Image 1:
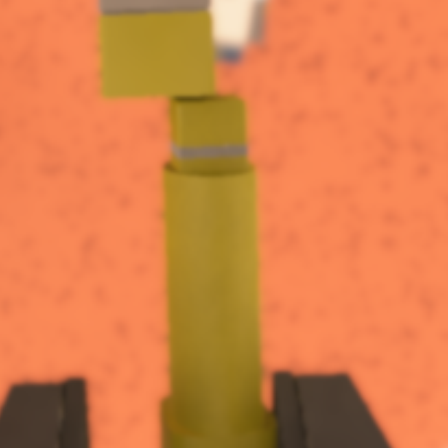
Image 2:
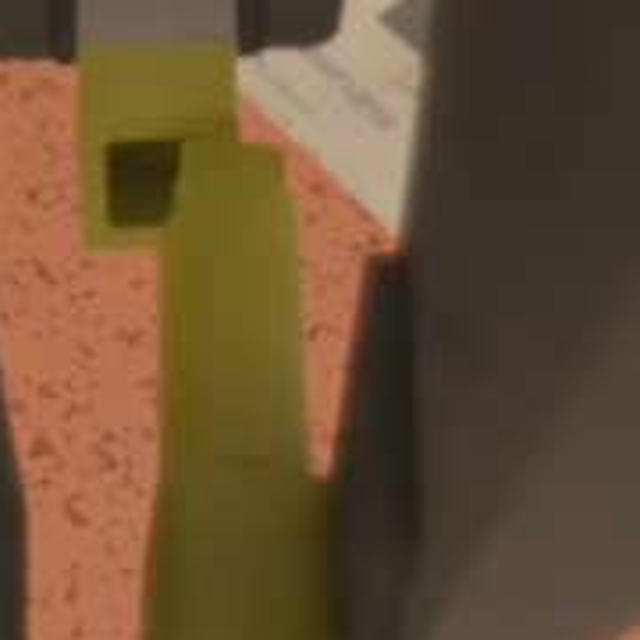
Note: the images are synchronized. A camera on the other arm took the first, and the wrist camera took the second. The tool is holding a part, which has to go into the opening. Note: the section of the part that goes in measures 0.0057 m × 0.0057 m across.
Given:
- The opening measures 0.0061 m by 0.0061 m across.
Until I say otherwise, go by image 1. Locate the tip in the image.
(206, 97)

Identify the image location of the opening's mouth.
(158, 95)

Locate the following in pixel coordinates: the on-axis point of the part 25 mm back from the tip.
(215, 396)

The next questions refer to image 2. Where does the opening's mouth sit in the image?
(158, 183)

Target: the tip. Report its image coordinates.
(227, 179)

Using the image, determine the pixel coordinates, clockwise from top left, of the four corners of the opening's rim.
(103, 140), (211, 136), (211, 225), (107, 229)

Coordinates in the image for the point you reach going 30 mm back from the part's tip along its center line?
(236, 595)

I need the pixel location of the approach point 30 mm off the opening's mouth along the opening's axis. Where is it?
(162, 572)

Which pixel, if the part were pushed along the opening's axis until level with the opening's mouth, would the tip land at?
(226, 175)

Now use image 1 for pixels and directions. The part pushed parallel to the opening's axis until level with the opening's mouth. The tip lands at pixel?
(206, 93)

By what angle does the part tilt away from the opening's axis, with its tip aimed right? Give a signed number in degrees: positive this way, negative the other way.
1

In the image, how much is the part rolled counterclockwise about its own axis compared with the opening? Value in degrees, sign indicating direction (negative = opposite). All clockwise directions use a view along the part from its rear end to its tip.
-8

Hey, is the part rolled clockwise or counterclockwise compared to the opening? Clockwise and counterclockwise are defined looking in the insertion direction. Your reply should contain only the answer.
Clockwise

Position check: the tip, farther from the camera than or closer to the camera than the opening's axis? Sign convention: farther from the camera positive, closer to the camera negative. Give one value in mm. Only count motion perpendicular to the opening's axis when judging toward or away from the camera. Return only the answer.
0

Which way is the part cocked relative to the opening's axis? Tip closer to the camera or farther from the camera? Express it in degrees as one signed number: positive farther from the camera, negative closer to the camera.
-4

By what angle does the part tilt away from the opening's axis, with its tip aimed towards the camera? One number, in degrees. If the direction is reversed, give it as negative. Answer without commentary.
4

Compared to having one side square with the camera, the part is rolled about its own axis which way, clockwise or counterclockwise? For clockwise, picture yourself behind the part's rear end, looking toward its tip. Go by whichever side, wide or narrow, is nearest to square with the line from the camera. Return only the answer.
Clockwise

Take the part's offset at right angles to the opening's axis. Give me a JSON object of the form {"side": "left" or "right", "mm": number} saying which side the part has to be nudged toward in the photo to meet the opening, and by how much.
{"side": "left", "mm": 4}

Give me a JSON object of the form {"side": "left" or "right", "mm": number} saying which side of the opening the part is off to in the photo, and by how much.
{"side": "right", "mm": 4}

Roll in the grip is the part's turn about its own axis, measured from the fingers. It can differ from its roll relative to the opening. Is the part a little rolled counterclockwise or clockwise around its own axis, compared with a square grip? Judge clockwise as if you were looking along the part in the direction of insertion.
Clockwise
